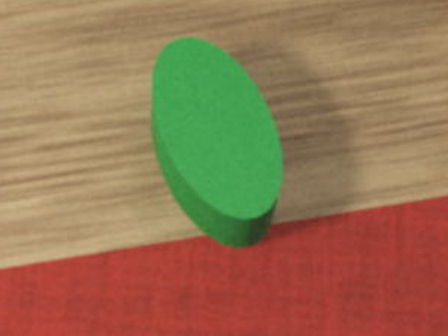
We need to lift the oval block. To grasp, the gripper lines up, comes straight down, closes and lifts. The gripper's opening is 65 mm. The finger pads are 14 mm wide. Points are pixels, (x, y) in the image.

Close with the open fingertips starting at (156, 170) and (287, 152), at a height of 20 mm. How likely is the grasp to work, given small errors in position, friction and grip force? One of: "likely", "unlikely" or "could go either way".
likely
